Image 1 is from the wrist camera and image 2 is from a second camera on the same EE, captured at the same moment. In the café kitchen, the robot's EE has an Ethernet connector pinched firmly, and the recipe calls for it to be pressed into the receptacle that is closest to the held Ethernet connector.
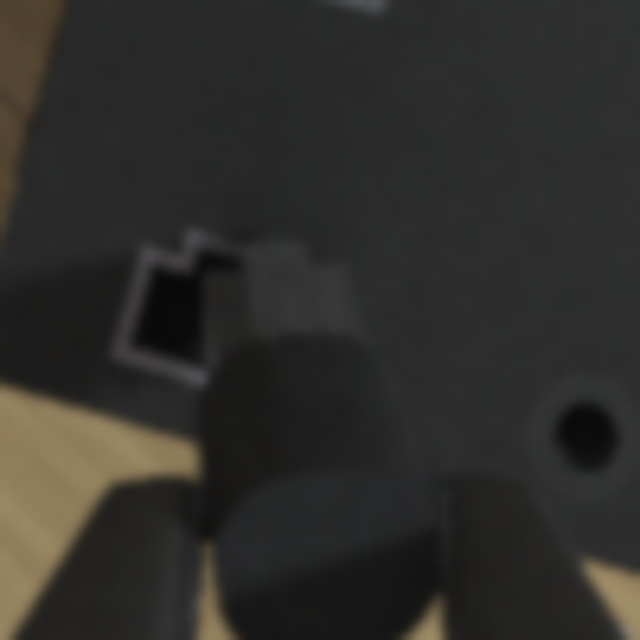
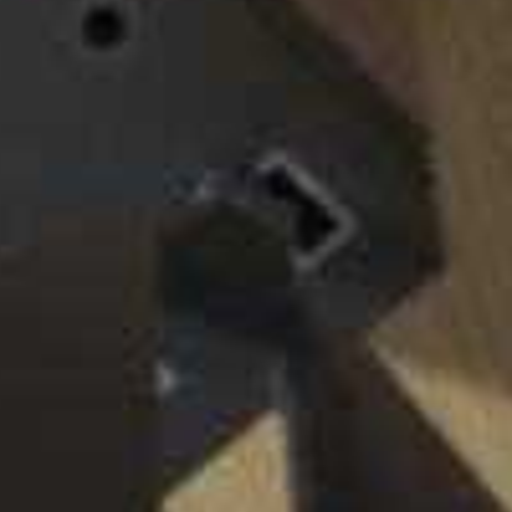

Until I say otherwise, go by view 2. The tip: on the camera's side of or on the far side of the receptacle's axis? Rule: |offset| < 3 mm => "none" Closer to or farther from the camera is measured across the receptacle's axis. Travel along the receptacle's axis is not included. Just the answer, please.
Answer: none
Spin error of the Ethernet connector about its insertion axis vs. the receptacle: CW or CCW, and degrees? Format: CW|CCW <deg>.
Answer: CCW 17
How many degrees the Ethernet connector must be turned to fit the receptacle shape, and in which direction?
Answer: 17° clockwise
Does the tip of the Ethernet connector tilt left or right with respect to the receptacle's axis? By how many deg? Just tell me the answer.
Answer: right, 5°
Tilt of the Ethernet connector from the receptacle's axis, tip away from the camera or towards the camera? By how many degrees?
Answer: away, 4°
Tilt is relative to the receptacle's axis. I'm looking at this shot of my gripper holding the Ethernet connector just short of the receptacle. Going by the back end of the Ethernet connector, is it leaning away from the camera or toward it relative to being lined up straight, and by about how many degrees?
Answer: Toward the camera, 4°
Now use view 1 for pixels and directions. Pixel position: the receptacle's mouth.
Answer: (208, 324)
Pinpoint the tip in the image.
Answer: (274, 308)
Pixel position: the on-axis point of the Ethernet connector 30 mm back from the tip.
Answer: (324, 543)
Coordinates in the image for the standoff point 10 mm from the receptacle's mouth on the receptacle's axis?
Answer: (204, 388)
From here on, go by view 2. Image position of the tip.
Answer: (246, 207)
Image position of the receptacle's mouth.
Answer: (292, 210)
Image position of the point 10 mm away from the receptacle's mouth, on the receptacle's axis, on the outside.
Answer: (290, 245)
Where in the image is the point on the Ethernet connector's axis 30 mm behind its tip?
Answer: (208, 311)
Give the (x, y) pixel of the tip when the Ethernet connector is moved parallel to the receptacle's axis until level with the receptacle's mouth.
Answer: (246, 202)
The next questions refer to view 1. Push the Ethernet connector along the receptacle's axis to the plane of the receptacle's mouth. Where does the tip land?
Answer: (273, 298)
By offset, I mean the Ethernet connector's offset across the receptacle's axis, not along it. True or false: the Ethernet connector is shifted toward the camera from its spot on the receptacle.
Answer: True
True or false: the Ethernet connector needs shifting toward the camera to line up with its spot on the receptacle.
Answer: False
